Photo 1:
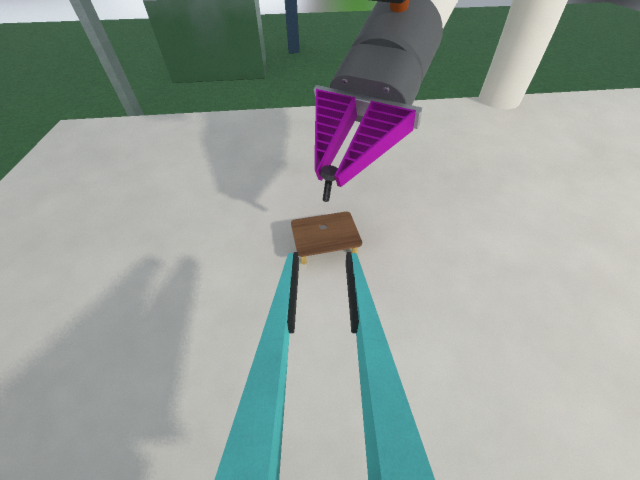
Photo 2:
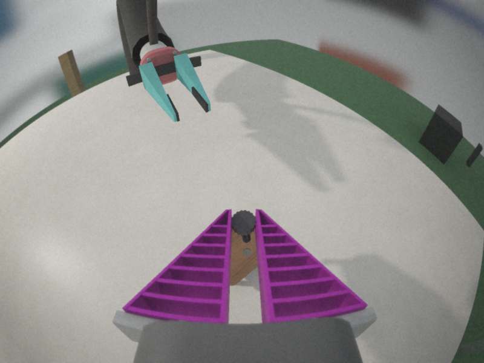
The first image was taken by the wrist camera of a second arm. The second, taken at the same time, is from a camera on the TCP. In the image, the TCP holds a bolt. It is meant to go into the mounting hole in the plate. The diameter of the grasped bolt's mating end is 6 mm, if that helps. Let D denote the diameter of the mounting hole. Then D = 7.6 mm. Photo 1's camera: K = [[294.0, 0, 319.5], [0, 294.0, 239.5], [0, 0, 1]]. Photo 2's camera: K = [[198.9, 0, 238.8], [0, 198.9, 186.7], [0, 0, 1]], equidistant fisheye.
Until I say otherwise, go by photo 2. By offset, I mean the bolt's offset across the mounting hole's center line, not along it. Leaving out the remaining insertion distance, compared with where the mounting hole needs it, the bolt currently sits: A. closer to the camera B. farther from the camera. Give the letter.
A
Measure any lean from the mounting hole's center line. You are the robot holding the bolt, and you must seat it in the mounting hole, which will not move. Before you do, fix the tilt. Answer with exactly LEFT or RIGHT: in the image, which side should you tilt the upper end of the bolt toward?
RIGHT
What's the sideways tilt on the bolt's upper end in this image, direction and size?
Left, 5°
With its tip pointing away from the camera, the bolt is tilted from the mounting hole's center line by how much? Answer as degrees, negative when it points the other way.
4
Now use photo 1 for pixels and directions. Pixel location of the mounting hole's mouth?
[323, 226]
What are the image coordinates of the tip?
[325, 200]
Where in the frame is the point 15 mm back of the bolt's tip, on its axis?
[328, 185]
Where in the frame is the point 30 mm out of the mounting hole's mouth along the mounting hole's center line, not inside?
[323, 201]
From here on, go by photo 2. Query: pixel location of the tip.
[246, 239]
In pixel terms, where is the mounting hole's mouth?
[247, 252]
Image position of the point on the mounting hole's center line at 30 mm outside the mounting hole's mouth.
[248, 237]
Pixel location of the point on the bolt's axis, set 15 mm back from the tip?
[245, 230]
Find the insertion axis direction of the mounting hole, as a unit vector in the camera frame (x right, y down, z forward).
[0.00, 0.63, 0.78]
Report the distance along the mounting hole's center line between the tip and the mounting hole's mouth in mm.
31 mm
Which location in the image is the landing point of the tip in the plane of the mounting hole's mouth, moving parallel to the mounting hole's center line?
[245, 254]
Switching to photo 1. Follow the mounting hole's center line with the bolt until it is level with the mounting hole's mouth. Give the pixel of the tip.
[325, 225]
